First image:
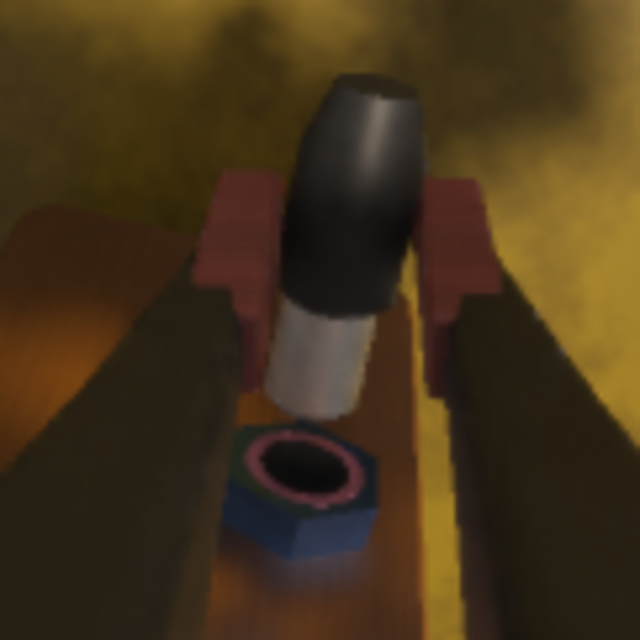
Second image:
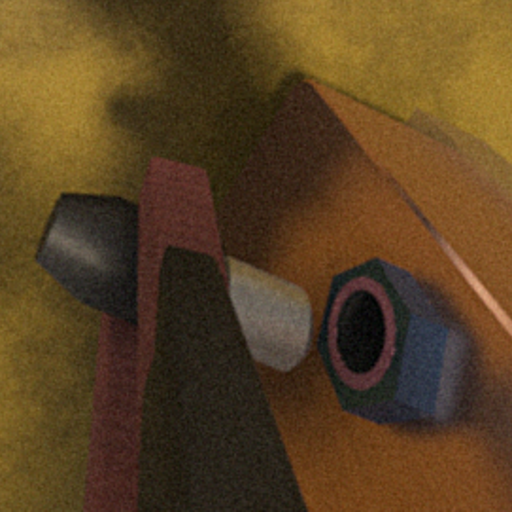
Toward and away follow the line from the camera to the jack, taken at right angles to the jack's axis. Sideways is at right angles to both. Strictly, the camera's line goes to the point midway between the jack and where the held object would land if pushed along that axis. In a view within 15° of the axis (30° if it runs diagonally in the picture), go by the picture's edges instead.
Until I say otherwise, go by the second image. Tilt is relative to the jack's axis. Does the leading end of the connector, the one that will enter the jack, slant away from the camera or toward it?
toward
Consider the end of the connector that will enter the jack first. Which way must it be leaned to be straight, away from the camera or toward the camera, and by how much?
Away from the camera, 4.9°
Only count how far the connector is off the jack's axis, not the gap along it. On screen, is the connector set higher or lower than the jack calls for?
lower
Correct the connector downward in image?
No
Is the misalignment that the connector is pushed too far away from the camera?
No
